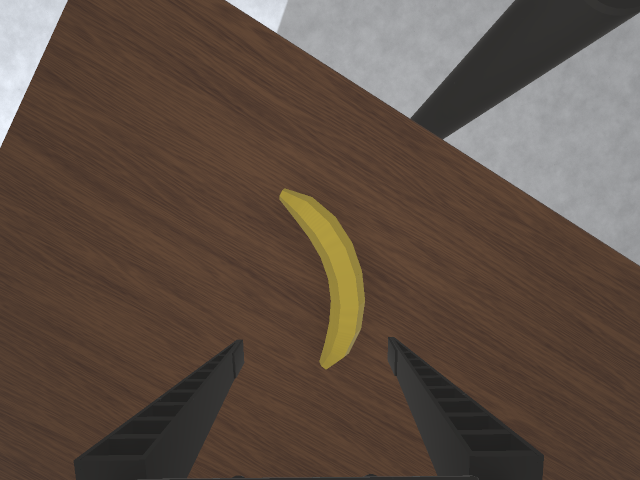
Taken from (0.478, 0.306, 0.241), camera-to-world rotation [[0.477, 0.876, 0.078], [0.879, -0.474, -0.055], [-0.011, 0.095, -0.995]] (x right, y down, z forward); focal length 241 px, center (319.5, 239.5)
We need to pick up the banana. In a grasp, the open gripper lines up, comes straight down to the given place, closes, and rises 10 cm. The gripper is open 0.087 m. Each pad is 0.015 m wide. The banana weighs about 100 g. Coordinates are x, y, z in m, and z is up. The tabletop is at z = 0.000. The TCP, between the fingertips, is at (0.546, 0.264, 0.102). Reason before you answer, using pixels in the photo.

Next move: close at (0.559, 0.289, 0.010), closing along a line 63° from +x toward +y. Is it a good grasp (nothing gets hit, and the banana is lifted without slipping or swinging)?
Open fingertips: (303, 299) and (391, 297)
Their height above the table: 0.010 m
Way in: clear.
The fingers overlap it by 0.019 m from their tips.
Width at the pads: 0.033 m
Once gripped, the pads press on it head-on.
Weight: about 100 g
Center of mass: (334, 277), 0.026 m horizontally from the middle of where it's gripped
The pads can hold that.
Answer: Yes.
